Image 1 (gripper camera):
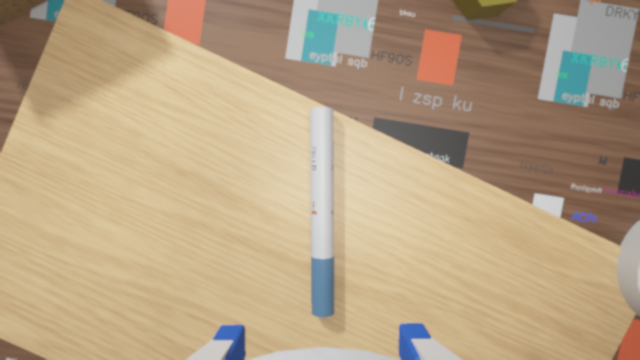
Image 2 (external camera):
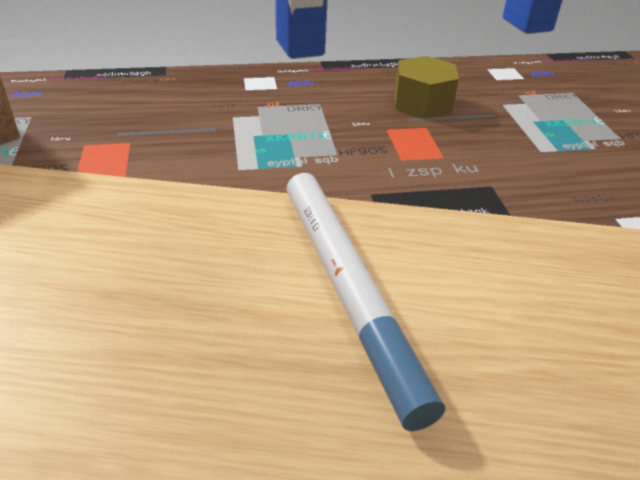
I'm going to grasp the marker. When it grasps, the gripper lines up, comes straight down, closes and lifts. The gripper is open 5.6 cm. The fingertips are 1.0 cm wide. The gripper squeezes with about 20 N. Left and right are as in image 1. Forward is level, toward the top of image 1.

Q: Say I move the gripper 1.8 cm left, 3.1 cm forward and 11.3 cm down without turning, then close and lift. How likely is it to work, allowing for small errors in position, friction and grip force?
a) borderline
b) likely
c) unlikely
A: a

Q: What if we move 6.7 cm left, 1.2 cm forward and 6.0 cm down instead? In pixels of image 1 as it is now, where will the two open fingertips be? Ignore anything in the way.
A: [142, 262] and [247, 261]

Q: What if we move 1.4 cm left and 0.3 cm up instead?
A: [204, 345] and [360, 344]
